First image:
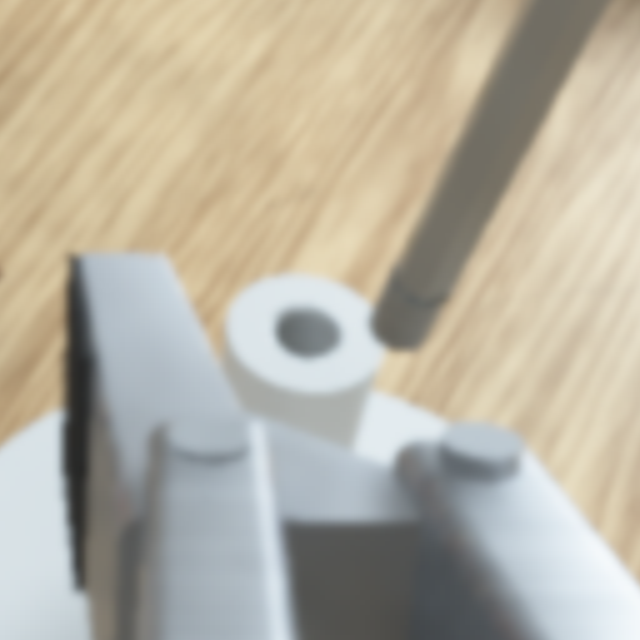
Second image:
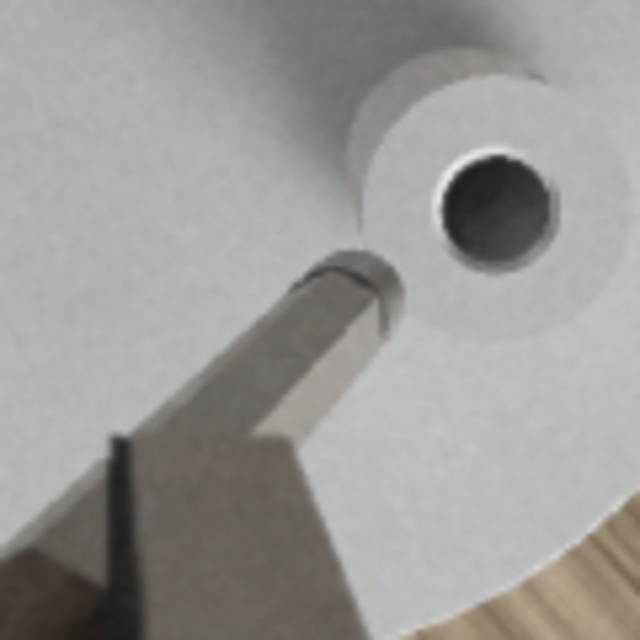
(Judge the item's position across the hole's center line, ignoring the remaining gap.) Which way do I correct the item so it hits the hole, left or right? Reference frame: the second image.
right

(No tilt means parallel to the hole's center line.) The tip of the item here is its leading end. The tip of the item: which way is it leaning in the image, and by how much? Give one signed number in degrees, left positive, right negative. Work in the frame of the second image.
-9°

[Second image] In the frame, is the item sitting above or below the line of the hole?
Below
